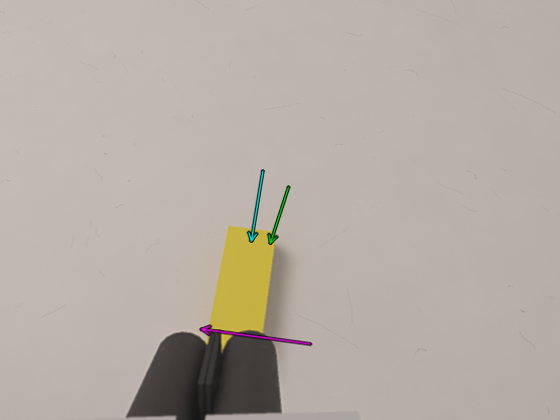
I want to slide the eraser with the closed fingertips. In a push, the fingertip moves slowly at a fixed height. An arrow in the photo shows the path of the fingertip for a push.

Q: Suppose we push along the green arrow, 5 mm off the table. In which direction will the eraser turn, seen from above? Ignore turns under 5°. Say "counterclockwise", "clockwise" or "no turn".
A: no turn
